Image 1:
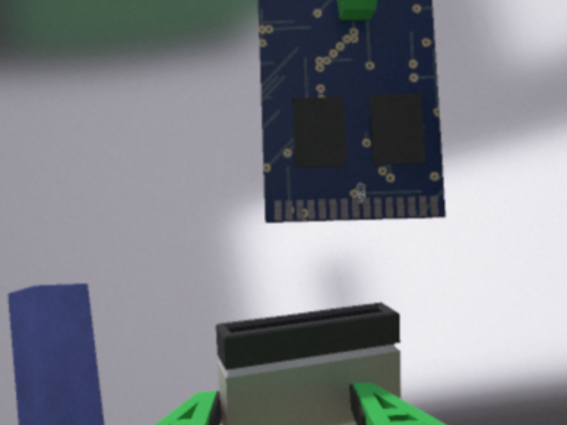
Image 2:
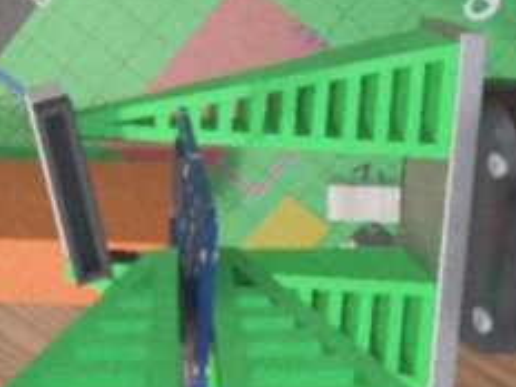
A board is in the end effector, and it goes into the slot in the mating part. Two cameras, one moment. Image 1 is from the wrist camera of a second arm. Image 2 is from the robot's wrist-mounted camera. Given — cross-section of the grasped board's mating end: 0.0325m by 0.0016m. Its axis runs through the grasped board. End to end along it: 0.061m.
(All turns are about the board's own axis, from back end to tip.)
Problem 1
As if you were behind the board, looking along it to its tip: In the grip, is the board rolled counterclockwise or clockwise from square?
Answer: Clockwise

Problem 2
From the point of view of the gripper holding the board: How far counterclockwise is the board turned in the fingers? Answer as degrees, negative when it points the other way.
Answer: -7

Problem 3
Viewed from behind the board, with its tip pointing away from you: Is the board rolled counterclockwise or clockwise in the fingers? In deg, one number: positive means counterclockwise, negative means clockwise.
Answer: -7

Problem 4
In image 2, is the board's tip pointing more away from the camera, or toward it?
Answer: Away
